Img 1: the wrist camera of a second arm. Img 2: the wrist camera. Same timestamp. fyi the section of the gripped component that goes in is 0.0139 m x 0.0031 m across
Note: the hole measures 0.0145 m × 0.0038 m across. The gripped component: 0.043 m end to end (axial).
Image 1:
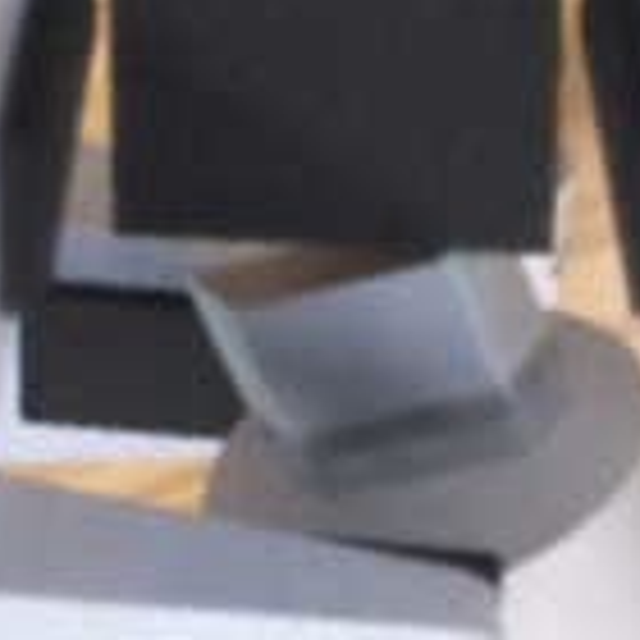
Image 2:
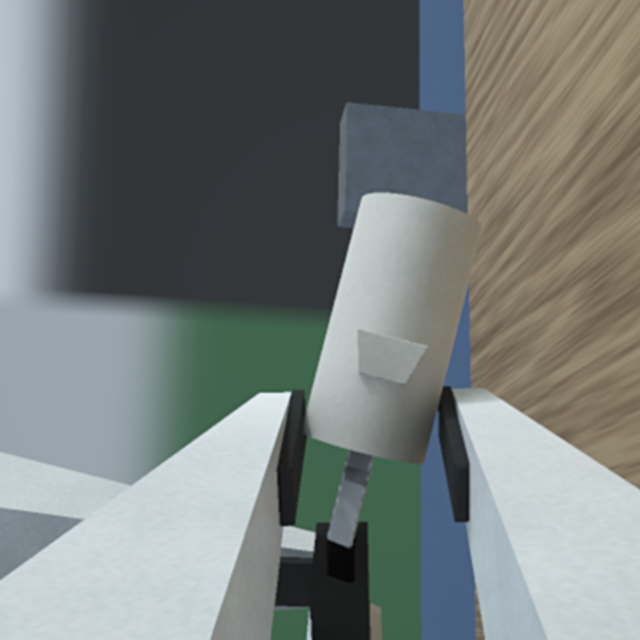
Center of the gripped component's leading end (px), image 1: [337, 261]
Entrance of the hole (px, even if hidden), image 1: [339, 205]
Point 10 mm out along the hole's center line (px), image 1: [340, 421]
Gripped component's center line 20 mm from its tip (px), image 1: [486, 580]
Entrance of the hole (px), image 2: [340, 553]
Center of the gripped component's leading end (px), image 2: [339, 535]
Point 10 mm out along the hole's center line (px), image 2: [338, 480]
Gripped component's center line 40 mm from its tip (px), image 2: [416, 233]
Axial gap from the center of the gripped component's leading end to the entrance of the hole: 2.6 mm
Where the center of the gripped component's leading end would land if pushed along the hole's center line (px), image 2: [340, 554]
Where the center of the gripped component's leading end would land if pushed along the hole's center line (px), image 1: [337, 205]

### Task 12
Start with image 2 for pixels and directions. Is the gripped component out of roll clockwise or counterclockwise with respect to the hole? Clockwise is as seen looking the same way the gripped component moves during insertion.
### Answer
Clockwise

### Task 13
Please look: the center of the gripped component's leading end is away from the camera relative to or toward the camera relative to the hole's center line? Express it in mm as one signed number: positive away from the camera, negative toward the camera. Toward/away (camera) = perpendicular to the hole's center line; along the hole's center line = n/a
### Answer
-0.1

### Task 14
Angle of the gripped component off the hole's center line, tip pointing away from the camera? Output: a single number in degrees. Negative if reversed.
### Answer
-18

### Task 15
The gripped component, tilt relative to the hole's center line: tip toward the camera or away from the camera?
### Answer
Toward

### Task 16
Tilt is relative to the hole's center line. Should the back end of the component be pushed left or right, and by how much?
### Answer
Left, 16°

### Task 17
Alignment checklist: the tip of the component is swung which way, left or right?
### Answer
left

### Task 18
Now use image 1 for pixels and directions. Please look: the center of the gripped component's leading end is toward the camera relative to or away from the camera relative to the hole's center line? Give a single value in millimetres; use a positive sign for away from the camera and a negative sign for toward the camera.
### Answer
0.0
